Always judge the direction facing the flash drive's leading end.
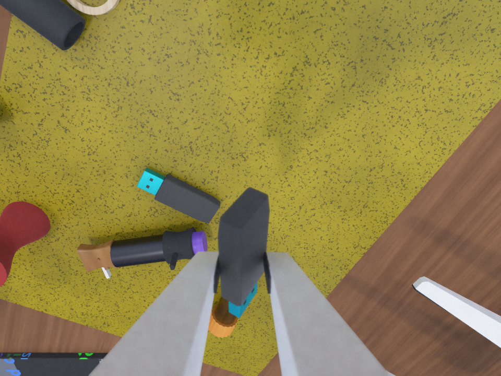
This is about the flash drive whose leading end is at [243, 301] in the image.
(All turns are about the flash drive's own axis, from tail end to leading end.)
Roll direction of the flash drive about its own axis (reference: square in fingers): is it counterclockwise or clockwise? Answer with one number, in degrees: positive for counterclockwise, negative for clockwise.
32

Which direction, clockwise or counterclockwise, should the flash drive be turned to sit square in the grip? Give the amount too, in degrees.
clockwise, 32°
